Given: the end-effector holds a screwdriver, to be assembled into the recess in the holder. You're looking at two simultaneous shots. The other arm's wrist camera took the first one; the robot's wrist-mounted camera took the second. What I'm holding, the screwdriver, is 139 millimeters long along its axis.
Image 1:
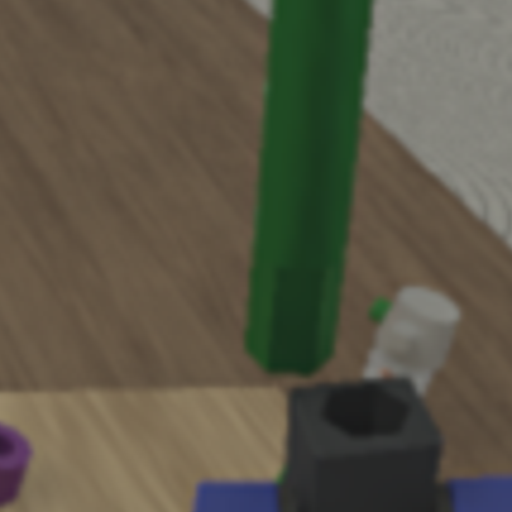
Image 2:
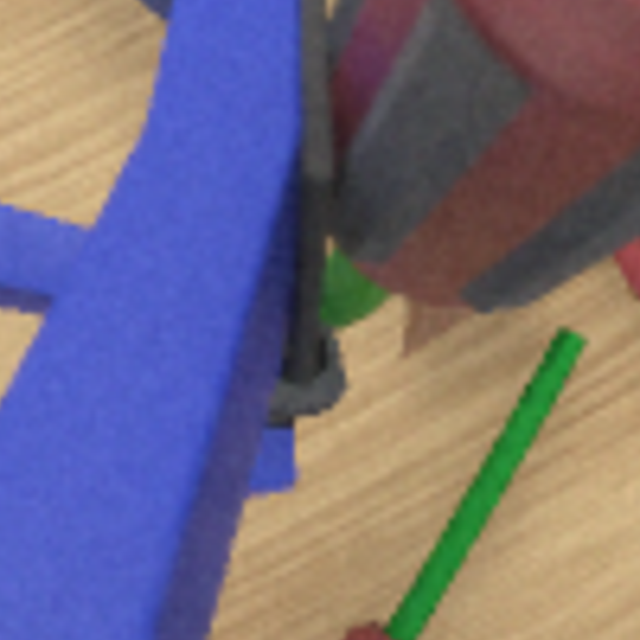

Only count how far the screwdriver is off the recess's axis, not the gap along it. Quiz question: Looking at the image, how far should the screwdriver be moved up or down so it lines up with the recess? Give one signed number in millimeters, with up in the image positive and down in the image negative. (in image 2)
-5.9 mm
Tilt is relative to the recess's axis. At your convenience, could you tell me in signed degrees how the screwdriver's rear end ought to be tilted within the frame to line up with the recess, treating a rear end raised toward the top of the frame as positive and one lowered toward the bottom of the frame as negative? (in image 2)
+2°
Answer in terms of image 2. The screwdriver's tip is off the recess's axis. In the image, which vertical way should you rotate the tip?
Down
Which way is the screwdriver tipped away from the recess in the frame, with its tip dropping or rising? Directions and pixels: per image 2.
rising
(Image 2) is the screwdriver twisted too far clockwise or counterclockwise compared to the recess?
clockwise
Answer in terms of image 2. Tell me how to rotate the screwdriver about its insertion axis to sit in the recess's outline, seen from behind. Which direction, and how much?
Counterclockwise, 13 degrees
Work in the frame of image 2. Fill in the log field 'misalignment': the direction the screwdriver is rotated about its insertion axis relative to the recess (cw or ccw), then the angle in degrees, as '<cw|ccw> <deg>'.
cw 13
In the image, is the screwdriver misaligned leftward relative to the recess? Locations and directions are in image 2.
No
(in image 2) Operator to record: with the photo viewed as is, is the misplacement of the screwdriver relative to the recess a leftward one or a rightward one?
Rightward
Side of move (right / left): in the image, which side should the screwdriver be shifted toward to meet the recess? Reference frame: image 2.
Left
